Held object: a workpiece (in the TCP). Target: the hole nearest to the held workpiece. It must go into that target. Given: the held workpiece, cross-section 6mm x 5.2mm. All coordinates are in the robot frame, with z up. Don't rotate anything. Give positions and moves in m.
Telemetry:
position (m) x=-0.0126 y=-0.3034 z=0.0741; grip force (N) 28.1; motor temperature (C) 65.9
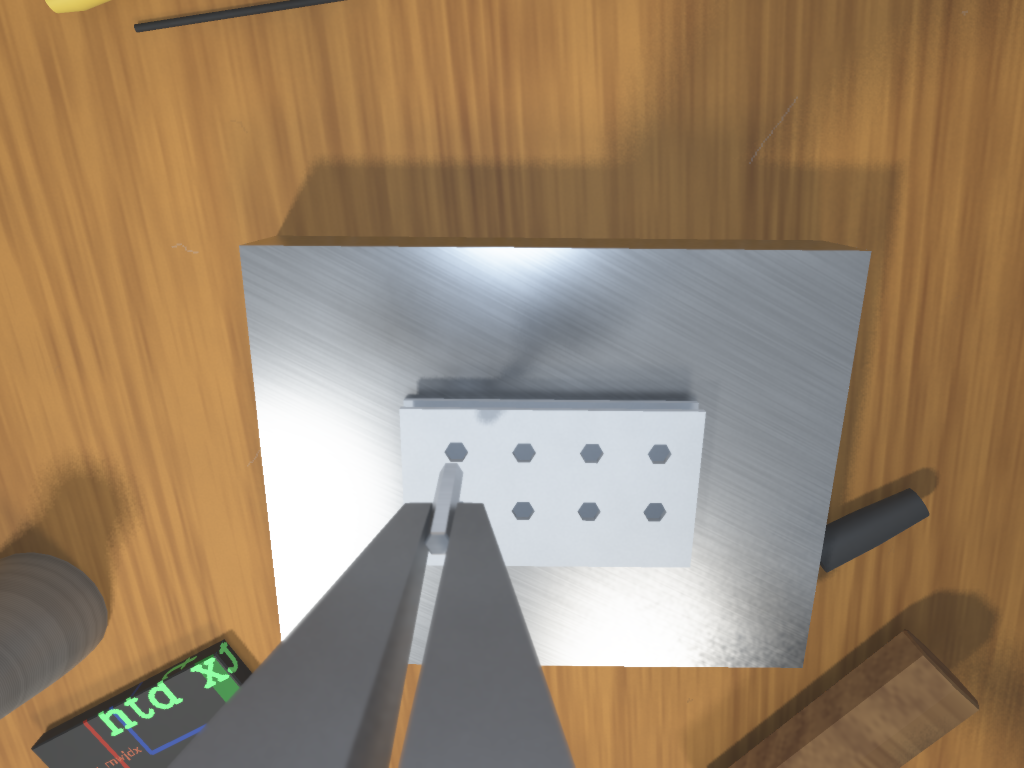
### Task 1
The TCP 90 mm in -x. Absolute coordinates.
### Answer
x=-0.1026 y=-0.3034 z=0.0741
